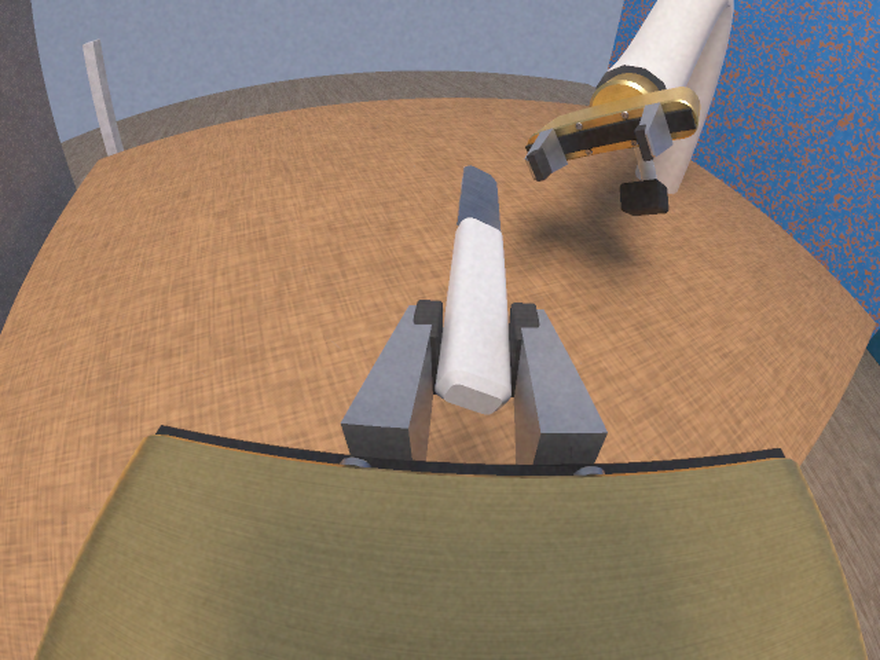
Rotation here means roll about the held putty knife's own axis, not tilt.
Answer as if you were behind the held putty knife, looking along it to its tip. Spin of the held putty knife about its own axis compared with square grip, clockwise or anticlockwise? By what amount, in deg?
Clockwise, 26°

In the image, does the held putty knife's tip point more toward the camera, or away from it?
Away

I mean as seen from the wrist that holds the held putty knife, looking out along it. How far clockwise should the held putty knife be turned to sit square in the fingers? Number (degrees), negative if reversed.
-26

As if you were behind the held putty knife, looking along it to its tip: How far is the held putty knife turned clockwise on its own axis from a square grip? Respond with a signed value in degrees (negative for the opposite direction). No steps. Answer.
26
